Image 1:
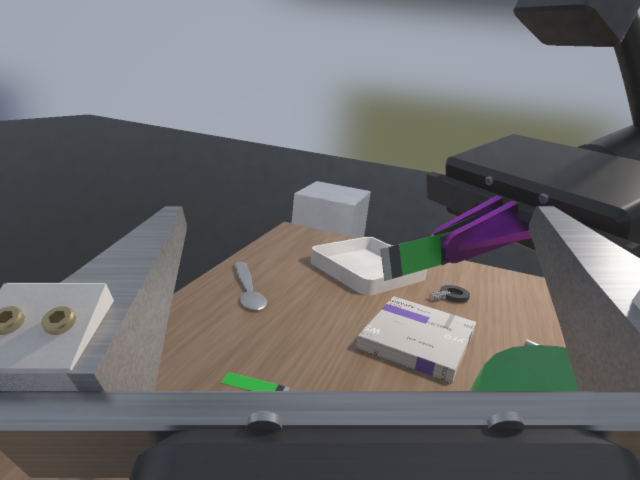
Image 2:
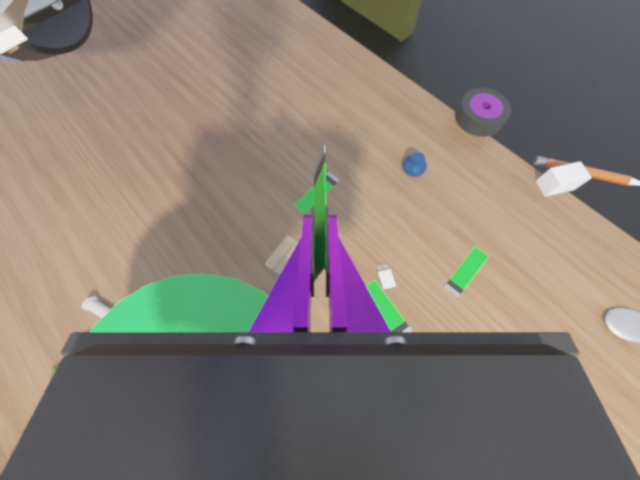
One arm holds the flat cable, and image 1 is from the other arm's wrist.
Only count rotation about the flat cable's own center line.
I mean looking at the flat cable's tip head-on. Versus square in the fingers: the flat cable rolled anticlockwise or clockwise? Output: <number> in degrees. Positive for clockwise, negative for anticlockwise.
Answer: -16
